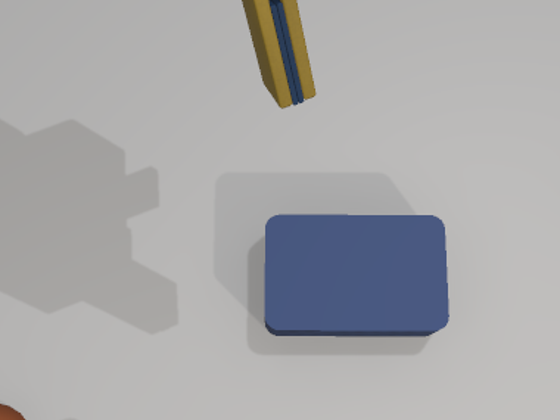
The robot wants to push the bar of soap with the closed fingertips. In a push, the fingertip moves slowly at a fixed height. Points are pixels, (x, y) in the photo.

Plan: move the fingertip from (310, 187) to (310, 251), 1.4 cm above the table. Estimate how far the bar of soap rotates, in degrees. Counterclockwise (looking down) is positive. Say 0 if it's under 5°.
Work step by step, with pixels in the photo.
In the photo, it goes mostly down.
The center of mass is at (352, 276).
The push's line passes left of the center of mass.
Pushing down, left of the center of mass, turns it counterclockwise.
Answer: 20
